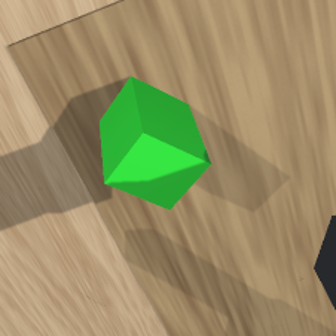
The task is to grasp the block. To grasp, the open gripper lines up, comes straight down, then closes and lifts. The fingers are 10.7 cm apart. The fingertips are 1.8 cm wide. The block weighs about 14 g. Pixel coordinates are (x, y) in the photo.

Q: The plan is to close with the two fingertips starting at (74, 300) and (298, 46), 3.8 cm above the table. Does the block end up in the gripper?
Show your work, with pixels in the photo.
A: Way in: clear.
Between the pads: nothing. They close 0.6 cm short of it.
Answer: No
